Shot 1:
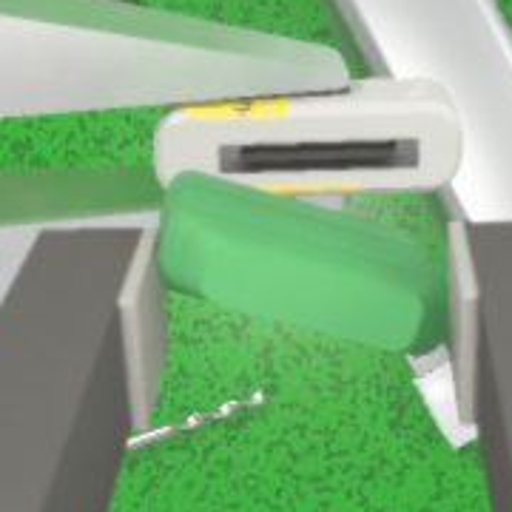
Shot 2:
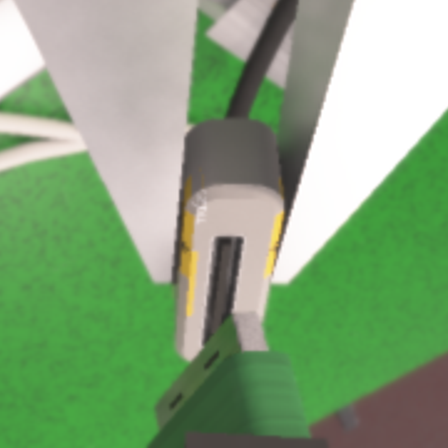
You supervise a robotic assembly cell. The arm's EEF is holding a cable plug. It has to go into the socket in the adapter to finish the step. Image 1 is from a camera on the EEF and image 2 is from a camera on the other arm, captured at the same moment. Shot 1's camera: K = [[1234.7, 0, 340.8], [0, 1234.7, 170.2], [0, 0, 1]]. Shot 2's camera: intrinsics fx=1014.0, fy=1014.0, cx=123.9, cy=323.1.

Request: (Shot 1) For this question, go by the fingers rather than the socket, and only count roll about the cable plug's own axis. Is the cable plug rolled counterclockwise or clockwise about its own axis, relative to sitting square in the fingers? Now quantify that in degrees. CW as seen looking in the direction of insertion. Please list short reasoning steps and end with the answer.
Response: Across its leading end, its midline runs from (180, 192) to (384, 250)
Square in the fingers, that would run from (176, 227) to (390, 217)
So it's rolled about 19° clockwise
Answer: 19° clockwise
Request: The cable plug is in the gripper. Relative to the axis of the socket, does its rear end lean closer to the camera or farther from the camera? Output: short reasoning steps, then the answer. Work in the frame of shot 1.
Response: If it were straight, the cable plug would be seen about 22° from end-on
It's seen about 13° from end-on
Its rear end leans 22 - 13 = 9° closer to the camera, so its leading end points farther from the camera
Answer: Closer
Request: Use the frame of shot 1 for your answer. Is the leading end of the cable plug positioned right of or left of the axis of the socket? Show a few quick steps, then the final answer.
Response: Leading end at (284, 222), socket at (318, 156)
Gap along the axis ≈ 17.2 mm
Pushed straight in, it lands at (286, 182)
Its miss has a component of 32.0 px left
Scale that way ≈ 6.18 px/mm
Offset = 32.0 / 6.18 = 5.2 mm
Answer: Left
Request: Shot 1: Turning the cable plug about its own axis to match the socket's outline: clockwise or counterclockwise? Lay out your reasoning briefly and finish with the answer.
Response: Across its leading end, its midline runs from (180, 192) to (384, 250)
Matched to the socket, that would run from (176, 229) to (390, 215)
So it's rolled about 20° clockwise
Answer: Counterclockwise
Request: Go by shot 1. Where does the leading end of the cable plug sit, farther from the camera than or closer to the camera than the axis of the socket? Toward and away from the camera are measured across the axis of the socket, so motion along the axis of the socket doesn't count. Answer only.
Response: Farther
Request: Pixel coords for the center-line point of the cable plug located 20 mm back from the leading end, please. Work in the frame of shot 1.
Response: (296, 254)
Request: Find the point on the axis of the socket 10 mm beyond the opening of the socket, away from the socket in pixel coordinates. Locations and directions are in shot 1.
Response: (319, 177)
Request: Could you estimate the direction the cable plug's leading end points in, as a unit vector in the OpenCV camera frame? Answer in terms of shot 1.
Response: [-0.13, -0.17, 0.98]
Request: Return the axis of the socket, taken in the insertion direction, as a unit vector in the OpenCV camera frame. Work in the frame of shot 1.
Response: [-0.03, -0.33, 0.94]
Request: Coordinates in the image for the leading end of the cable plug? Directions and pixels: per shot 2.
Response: (202, 362)
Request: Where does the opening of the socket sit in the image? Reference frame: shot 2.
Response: (221, 295)
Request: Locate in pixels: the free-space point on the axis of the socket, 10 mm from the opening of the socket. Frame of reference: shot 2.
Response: (224, 343)
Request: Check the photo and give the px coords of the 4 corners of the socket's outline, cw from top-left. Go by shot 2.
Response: (213, 236), (244, 236), (227, 347), (201, 347)
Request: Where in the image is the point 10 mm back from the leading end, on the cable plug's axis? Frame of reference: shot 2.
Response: (214, 419)
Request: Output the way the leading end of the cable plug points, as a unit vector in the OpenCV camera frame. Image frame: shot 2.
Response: [-0.16, -0.87, 0.48]
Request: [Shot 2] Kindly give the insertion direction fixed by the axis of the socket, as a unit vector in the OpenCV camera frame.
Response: [0.00, -0.82, 0.57]
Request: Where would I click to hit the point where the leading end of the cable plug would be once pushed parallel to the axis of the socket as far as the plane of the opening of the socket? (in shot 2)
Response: (198, 276)
